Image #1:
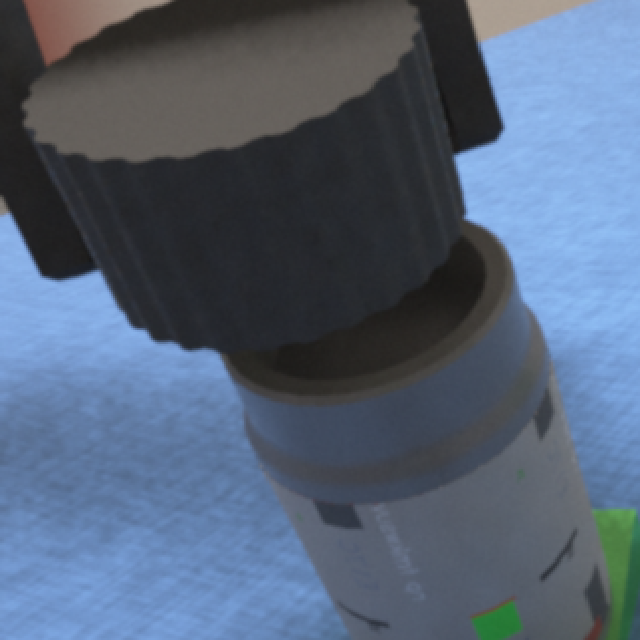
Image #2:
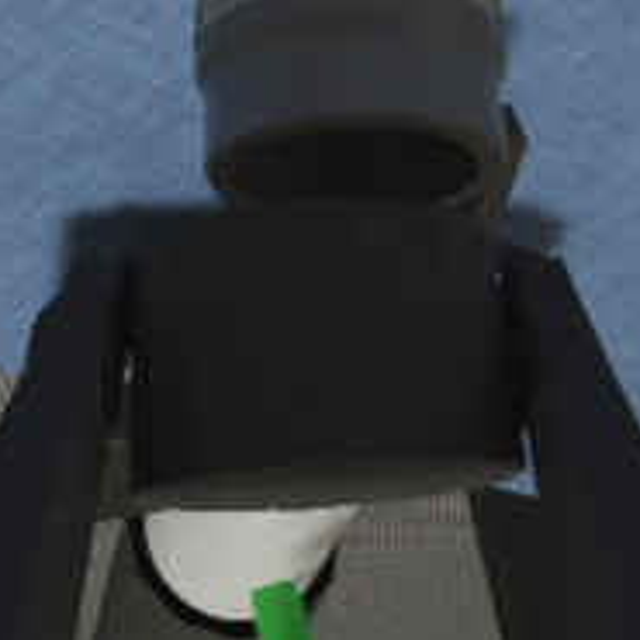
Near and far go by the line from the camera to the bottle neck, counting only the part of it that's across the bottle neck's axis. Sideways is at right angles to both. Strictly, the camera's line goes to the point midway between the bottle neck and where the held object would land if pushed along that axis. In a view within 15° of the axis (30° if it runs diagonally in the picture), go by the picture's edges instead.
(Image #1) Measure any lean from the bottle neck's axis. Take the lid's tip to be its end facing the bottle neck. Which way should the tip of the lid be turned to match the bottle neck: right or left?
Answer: Right

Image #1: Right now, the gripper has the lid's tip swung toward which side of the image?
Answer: Left

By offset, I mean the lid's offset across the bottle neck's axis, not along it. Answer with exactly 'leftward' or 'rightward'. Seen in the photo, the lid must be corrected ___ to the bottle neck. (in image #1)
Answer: rightward
